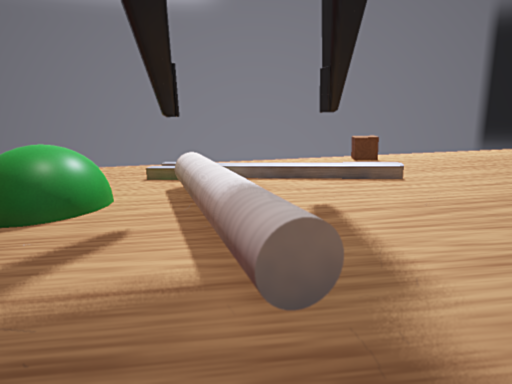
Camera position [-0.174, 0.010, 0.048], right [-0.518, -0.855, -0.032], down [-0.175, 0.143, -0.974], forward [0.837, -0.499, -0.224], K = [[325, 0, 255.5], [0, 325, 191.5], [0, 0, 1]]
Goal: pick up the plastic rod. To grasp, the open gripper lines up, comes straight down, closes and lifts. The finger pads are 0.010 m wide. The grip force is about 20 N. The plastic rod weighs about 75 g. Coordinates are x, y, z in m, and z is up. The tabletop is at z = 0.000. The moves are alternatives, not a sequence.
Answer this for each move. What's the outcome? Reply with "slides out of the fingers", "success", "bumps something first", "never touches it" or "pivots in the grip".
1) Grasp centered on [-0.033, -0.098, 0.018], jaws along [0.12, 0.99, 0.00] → bumps something first
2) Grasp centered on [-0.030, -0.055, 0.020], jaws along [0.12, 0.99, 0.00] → slides out of the fingers
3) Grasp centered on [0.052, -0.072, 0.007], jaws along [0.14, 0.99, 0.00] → success
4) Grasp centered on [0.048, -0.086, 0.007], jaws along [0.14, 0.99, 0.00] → bumps something first
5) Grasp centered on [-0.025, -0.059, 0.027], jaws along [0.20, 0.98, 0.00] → never touches it
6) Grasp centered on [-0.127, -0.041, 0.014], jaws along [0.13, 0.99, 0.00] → never touches it
